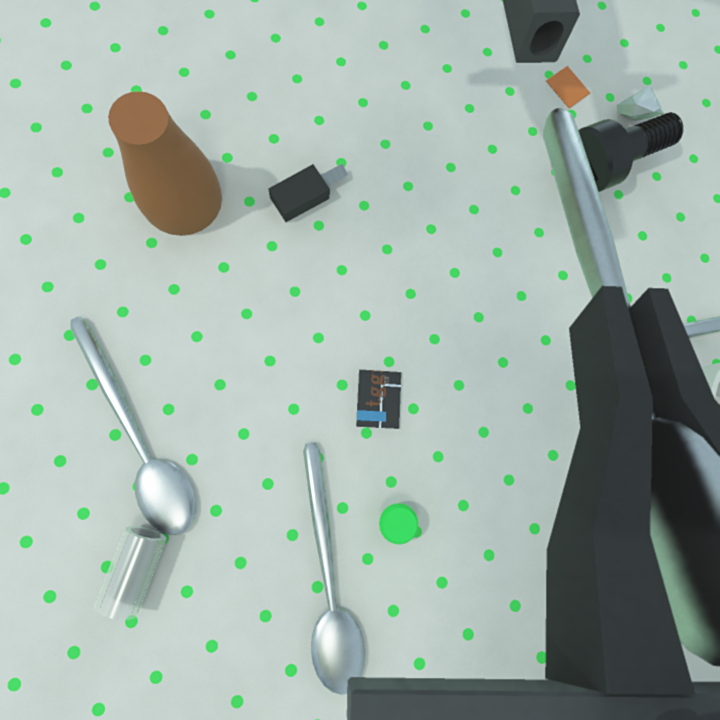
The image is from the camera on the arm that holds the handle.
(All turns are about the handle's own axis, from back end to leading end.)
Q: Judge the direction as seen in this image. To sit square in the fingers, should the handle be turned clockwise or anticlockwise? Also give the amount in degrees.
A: anticlockwise, 11.1°

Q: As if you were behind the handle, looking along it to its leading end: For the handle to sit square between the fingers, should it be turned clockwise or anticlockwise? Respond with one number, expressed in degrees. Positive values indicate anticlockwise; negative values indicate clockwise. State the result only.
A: 11.1

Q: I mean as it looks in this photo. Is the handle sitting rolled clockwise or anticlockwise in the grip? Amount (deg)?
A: clockwise, 11.1°

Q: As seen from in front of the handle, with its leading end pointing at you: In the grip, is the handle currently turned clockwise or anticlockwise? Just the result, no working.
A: anticlockwise
